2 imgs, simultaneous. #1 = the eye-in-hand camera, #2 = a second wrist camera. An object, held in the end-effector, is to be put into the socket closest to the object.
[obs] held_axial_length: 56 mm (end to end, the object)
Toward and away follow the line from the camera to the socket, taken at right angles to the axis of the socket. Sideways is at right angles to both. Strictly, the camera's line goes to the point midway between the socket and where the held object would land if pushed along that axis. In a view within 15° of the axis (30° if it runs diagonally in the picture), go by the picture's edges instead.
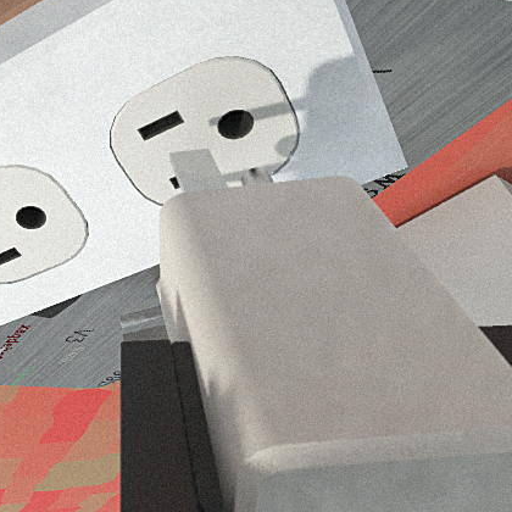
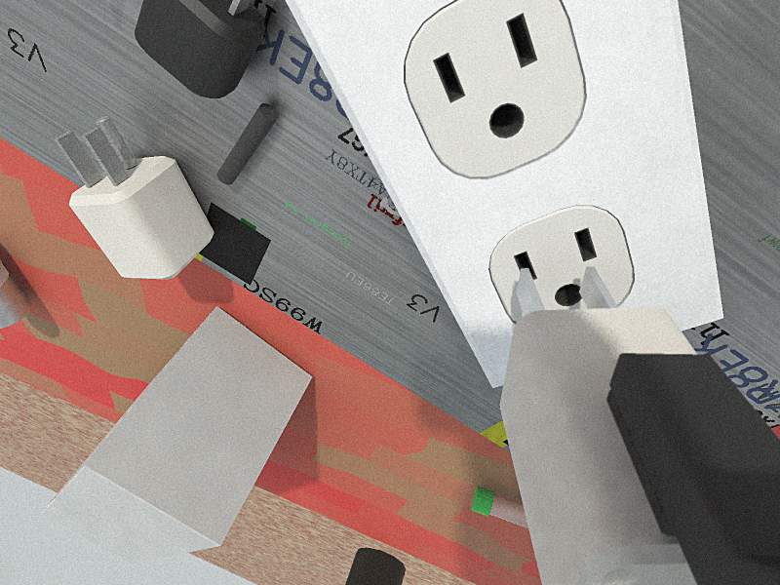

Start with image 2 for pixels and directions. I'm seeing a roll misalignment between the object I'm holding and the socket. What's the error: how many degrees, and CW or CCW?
25° CW
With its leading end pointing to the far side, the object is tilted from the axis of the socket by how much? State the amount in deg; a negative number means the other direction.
-5
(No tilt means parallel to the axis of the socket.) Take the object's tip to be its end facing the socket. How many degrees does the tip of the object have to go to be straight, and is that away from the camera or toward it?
5°, away from the camera
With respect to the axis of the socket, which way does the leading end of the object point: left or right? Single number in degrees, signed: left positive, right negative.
1
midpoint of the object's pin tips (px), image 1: [218, 181]
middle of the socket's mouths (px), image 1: [203, 139]
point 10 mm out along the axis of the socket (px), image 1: [215, 173]
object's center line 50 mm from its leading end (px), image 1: [358, 469]
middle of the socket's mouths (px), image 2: [561, 275]
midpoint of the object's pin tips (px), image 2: [549, 299]
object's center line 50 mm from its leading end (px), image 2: [658, 555]
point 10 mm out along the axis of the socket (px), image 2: [574, 302]
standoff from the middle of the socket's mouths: 7.0 mm
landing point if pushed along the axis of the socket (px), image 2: [541, 280]
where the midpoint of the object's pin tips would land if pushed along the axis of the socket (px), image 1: [210, 157]
